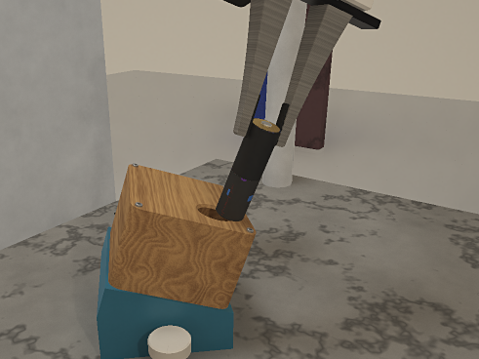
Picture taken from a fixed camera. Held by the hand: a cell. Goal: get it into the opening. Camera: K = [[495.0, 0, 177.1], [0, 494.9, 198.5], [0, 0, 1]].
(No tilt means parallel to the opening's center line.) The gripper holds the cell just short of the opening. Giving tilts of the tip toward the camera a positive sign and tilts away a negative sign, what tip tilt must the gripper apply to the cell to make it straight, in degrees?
+10°
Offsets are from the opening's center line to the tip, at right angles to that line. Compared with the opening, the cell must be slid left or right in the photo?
Left
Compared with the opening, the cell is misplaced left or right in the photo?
Right
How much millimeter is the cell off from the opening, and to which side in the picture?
10.3 mm to the right
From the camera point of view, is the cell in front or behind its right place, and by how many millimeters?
Behind, 3.6 mm
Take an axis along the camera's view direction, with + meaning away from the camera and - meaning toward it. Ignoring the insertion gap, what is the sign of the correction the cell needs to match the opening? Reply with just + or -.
-
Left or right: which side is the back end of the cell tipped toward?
Right
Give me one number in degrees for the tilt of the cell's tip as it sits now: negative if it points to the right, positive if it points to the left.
+2°
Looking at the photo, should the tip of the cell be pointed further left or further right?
It should be pointed further right.
